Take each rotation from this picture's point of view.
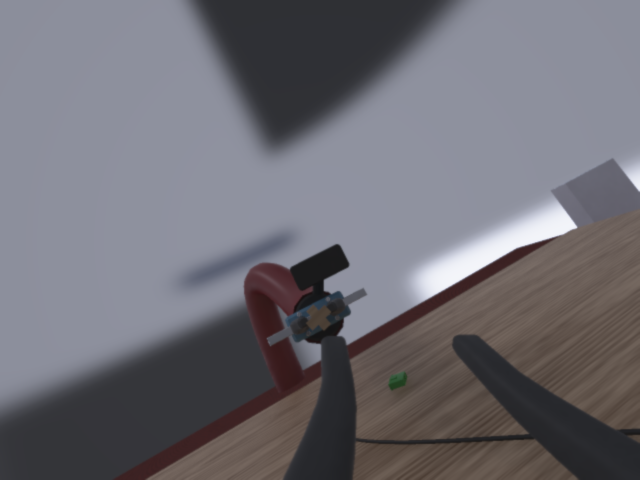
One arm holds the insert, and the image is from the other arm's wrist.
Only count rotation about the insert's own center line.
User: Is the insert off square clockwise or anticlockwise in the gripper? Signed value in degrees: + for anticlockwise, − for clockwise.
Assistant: 16
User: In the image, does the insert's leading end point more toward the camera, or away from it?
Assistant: toward
